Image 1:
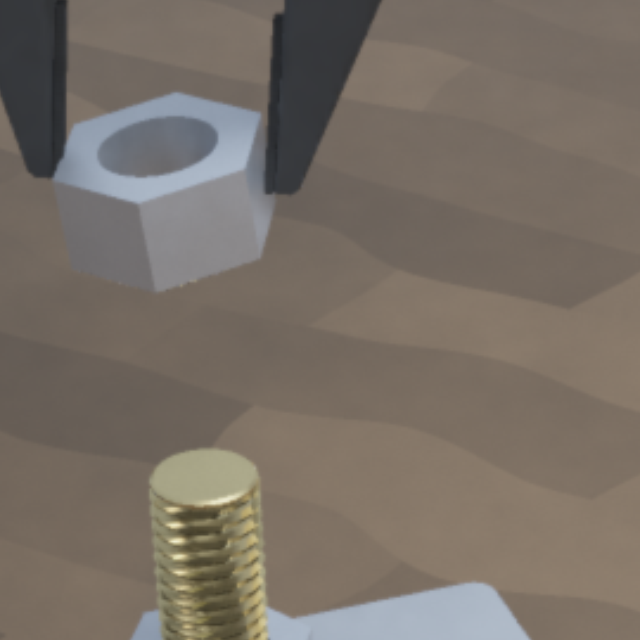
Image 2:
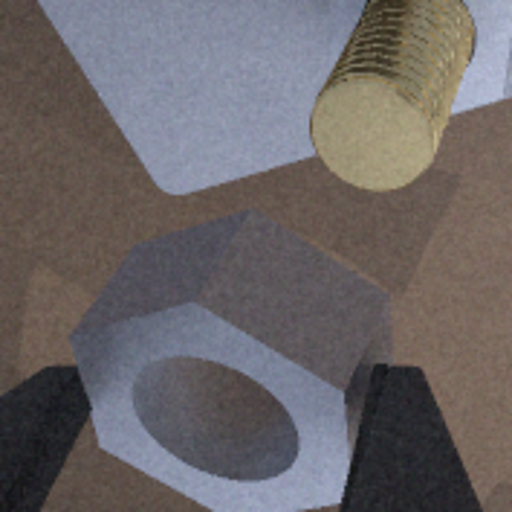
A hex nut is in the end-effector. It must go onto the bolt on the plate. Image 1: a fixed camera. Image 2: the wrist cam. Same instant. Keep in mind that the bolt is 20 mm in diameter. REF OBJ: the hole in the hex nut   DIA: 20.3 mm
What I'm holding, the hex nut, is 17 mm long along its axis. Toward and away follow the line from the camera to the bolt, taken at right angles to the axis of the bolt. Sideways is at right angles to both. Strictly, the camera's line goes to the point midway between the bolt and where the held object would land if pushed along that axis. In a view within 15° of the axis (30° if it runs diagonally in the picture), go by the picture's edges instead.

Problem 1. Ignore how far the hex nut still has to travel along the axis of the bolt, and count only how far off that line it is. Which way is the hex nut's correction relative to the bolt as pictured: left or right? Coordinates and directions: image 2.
Right

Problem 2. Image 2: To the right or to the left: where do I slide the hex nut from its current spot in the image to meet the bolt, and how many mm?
To the right, 1.9 mm

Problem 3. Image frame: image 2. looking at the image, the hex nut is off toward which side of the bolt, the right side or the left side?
the left side

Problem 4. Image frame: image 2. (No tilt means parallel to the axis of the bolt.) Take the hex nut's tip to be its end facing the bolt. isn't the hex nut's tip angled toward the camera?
yes

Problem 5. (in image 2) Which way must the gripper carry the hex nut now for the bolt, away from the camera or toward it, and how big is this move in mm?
Toward the camera, 1.1 mm.

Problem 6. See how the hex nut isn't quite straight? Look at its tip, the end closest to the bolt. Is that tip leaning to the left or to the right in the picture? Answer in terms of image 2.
Right

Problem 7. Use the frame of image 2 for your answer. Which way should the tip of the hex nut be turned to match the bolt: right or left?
Left

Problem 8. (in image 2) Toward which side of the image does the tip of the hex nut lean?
Right
